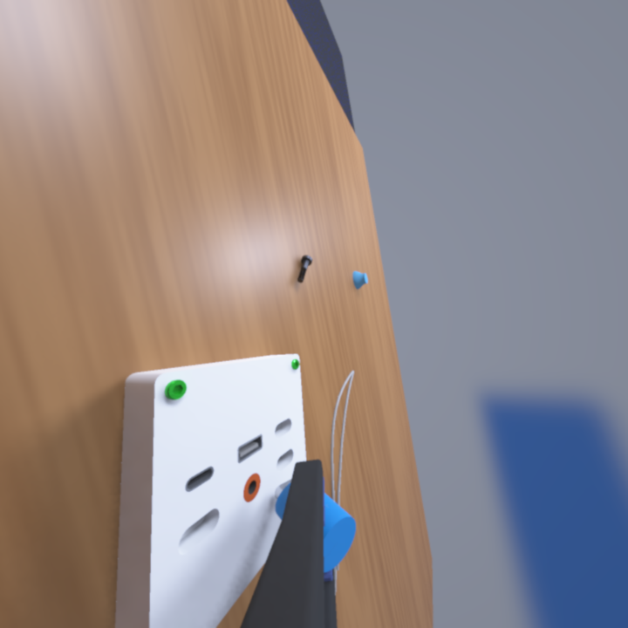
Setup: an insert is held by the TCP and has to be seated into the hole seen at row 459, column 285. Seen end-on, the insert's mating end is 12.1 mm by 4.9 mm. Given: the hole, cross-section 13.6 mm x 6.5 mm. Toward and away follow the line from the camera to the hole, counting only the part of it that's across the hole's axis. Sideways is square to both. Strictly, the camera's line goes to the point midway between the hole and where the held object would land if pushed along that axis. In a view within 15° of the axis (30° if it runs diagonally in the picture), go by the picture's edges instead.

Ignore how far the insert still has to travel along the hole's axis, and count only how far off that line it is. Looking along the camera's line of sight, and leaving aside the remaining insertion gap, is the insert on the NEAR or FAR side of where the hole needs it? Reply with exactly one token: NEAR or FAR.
NEAR
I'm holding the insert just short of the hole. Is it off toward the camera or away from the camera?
It's off toward the camera.
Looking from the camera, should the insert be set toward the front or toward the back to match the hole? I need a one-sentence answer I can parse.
It should be set toward the back.
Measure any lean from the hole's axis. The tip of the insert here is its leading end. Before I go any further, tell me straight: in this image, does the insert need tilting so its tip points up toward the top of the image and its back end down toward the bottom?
No
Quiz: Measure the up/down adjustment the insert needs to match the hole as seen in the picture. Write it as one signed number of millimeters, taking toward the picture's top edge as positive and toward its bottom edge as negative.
+10 mm
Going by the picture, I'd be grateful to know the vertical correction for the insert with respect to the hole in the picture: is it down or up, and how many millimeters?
Up, 10 mm
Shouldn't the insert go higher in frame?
Yes
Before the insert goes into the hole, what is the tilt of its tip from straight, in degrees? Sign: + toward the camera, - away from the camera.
-13°
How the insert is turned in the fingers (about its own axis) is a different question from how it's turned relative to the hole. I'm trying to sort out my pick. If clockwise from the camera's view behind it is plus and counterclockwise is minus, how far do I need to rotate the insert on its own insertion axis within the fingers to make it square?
-7°
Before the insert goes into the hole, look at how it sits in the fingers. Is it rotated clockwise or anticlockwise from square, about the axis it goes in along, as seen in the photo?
It's rotated clockwise from square.
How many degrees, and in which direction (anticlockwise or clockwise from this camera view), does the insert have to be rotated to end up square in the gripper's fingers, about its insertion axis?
7°, anticlockwise
